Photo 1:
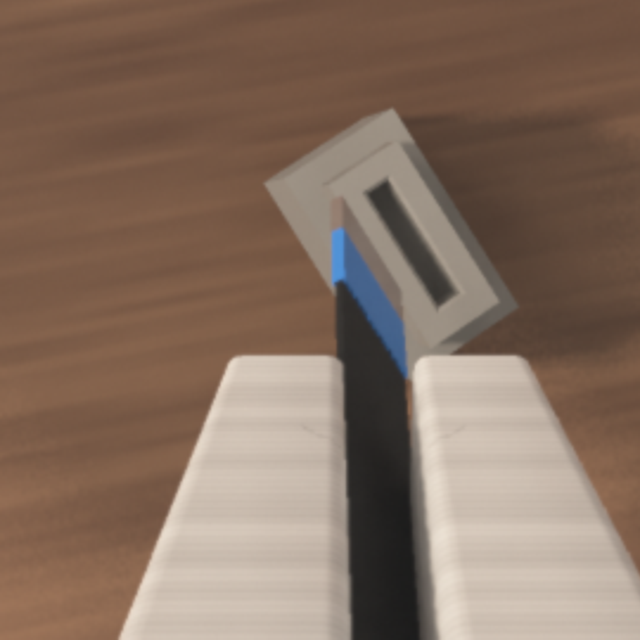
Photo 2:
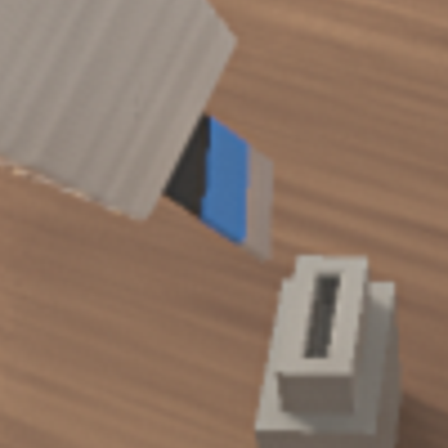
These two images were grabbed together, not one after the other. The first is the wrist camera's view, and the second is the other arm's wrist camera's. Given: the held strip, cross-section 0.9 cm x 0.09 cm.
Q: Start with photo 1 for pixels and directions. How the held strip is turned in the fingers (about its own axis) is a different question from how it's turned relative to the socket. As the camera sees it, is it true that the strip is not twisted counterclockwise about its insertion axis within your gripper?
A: No
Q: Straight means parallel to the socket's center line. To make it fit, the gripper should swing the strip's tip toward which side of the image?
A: Left
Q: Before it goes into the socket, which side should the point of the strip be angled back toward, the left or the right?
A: It should be angled back toward the left.
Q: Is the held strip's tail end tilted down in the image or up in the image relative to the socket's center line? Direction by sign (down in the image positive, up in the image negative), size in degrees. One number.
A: 33.1
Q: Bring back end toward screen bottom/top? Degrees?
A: Toward screen top, 33.1°
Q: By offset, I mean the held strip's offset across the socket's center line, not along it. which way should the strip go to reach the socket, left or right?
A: right
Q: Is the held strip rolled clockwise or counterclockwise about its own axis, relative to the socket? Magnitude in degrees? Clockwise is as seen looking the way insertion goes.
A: Clockwise, 2.0°
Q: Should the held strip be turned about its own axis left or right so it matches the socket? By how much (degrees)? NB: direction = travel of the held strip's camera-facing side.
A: Left, 2.0°
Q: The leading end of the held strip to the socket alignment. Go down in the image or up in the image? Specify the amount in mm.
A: Up, 0.1 mm
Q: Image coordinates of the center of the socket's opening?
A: (414, 243)
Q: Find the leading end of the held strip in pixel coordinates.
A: (366, 245)
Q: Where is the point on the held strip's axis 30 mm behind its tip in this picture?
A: (381, 545)
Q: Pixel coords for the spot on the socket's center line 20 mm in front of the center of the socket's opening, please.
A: (472, 245)
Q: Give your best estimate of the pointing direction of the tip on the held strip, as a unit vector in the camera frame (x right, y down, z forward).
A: [0.00, -0.41, 0.91]
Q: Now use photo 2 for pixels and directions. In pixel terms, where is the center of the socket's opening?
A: (323, 313)
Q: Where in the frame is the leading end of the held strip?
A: (267, 211)
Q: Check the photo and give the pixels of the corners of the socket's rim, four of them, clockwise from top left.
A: (318, 273), (341, 273), (327, 355), (304, 355)
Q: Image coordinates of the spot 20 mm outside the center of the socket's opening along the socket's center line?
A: (305, 136)
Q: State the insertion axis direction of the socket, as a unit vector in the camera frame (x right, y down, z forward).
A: [0.05, 0.76, 0.65]
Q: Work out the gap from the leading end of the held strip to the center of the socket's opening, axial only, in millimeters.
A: 9.3 mm
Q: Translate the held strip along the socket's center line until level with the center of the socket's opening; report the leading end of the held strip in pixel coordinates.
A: (276, 289)
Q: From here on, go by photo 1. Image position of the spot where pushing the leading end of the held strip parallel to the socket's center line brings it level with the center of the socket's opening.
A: (345, 244)
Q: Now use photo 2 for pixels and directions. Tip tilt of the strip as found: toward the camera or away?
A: As found, the tip is tilted 20.5° away from the camera.
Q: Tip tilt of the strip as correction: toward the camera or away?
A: As correction, the tip should be tilted 20.5° toward the camera.
